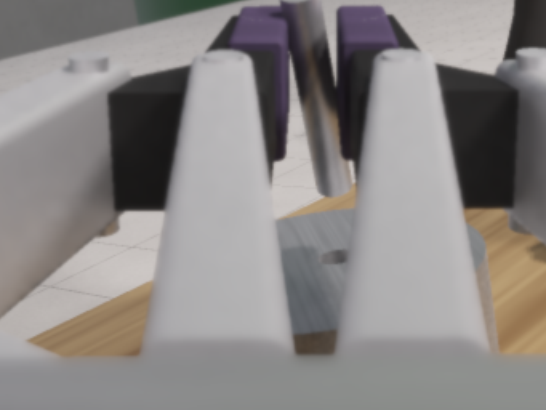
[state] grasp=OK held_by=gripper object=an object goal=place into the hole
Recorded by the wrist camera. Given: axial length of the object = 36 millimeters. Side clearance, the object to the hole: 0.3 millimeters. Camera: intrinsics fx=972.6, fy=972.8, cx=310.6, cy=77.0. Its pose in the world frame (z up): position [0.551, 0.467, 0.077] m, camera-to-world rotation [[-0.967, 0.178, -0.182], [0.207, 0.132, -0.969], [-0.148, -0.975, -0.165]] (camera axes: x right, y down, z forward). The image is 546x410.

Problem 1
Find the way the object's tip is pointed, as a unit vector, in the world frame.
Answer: [-0.10, -0.37, -0.92]
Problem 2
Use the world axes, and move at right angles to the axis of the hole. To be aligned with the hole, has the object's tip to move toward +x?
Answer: yes
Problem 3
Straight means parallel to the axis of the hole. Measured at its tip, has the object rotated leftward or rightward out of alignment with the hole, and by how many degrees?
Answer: Rightward, 2°
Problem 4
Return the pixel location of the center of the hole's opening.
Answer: (337, 256)
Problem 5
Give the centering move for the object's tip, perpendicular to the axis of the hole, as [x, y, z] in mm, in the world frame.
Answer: [1.7, 2.0, 0.0]
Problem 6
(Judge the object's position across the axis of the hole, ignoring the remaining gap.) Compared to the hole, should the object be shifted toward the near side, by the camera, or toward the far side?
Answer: Toward the near side, 2.3 mm.
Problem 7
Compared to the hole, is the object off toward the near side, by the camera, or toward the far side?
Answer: Toward the far side, 2.3 mm.
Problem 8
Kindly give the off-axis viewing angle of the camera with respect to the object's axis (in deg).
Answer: 52 degrees
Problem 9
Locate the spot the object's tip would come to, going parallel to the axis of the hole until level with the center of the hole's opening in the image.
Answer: (344, 250)
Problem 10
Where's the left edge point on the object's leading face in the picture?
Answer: (316, 188)
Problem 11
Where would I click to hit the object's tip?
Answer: (334, 185)
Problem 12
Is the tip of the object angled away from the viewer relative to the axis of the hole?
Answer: yes
